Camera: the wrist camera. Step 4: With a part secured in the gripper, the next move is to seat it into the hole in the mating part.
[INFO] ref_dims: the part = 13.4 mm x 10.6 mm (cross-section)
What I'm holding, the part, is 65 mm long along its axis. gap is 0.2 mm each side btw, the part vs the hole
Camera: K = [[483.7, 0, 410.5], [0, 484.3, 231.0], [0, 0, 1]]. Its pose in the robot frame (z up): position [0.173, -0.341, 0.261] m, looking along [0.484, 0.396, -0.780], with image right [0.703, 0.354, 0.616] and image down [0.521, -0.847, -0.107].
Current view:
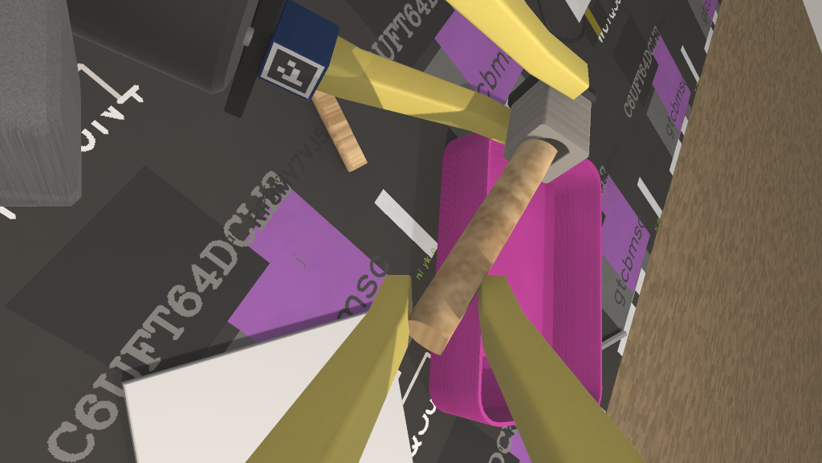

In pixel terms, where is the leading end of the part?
[539, 157]
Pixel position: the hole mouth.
[544, 155]
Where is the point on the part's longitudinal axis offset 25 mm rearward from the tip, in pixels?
[503, 216]
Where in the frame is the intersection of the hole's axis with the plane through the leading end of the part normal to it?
[544, 161]
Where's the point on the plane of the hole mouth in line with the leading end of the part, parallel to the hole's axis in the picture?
[539, 152]
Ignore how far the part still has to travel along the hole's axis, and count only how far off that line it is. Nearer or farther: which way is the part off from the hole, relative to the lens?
Nearer
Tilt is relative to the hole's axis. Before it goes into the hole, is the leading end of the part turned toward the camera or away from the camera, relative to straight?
away
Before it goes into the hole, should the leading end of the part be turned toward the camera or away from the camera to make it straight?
toward
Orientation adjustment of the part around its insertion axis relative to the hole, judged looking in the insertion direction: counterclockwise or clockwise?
clockwise
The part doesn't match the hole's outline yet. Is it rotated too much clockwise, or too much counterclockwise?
It's rotated too much counterclockwise.
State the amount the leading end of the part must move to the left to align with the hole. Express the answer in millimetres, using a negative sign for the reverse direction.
-2
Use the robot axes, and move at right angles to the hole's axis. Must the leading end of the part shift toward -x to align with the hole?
no
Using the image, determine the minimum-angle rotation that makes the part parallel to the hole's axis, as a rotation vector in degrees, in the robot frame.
[-11, 3, 13]
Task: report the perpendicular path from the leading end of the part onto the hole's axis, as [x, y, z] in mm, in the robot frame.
[1.9, 0.1, 0.4]
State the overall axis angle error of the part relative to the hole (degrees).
18
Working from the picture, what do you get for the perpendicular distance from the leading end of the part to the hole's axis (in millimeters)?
2
